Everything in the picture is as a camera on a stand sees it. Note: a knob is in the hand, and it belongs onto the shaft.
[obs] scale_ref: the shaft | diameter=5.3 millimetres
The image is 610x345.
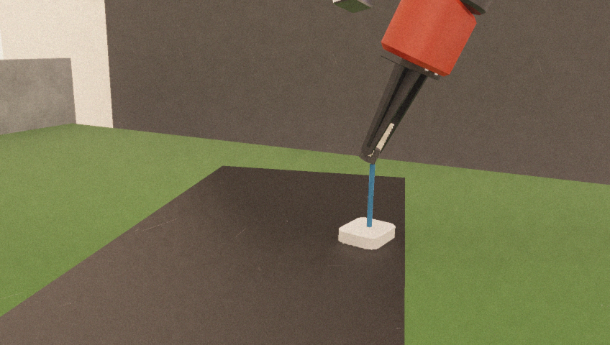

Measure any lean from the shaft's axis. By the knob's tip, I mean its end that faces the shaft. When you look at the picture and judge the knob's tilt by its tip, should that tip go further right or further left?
The tip should go further right.

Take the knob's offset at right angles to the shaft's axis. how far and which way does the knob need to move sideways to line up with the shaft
5.9 mm right

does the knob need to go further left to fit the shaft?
no
